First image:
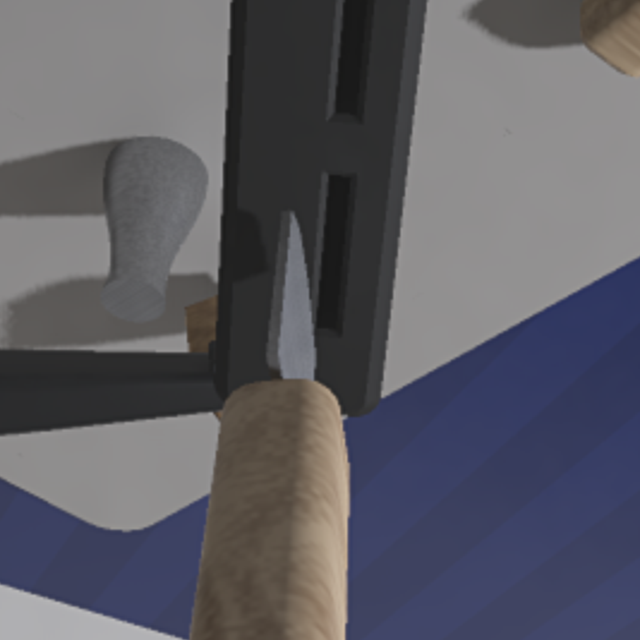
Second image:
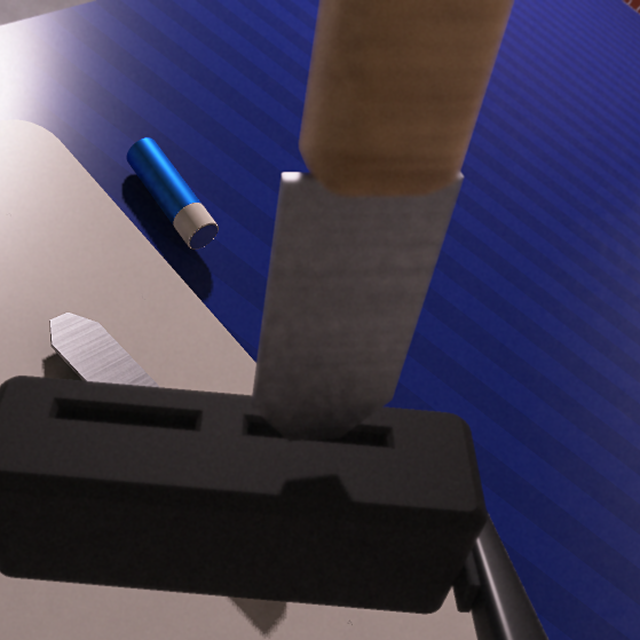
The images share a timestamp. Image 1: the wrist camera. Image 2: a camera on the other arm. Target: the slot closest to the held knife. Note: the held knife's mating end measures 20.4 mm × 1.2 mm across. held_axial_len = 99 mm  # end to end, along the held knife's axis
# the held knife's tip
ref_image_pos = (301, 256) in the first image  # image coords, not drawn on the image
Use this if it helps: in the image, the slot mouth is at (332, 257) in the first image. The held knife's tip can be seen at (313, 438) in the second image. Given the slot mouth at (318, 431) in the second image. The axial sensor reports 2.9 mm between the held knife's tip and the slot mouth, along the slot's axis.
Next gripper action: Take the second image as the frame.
Turn the held knife 12.4 degrees clockwise, as seen from its tail end. Shift the held knife 4 mm further from the camera. Then push it straight in.

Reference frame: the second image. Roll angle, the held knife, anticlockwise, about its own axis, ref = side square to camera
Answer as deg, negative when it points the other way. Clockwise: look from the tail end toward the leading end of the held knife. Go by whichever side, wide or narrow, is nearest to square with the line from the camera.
+22.5
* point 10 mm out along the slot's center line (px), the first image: (328, 291)
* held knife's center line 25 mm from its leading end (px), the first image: (293, 352)
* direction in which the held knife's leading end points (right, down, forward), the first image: [0.06, -0.60, 0.80]
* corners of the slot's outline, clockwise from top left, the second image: (248, 418), (387, 430), (389, 444), (247, 432)
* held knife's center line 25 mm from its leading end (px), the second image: (343, 306)
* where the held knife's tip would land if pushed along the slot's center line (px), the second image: (311, 450)
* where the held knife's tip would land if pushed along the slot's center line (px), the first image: (302, 247)
